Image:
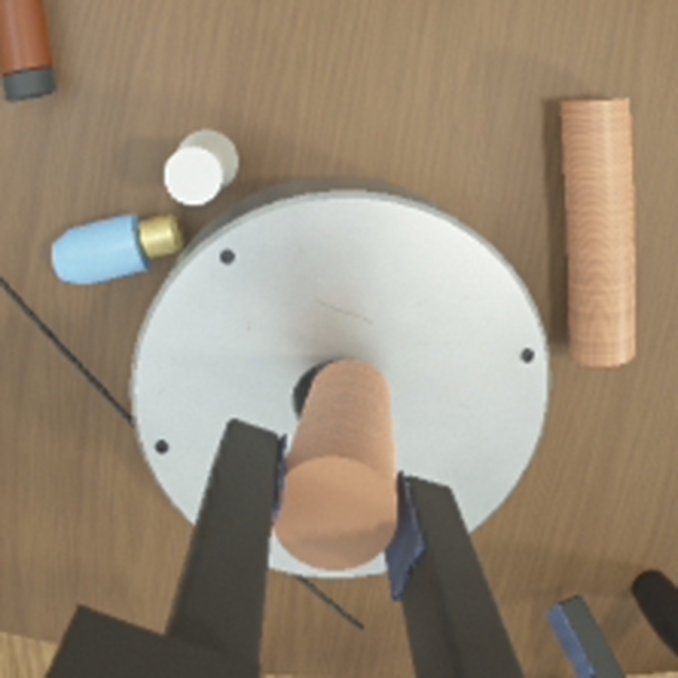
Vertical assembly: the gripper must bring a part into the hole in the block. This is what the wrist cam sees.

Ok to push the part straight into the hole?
No. Swing the part's rear end 5° to the right and 9° away from the viewer, pivoting on its tip. Shift the part 5 mm to the left and 2 mm away from the viewer. Then push it straight in.

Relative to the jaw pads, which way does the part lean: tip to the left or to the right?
right

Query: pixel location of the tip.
[350, 398]

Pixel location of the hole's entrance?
[334, 400]

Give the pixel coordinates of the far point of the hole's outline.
[342, 435]

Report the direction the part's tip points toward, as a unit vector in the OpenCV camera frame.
[0.04, 0.07, 1.00]

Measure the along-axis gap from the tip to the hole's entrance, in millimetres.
4 mm

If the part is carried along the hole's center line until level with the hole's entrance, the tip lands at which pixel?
[348, 392]

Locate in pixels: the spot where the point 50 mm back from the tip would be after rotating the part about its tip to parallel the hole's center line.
[368, 473]

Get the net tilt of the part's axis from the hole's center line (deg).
10°
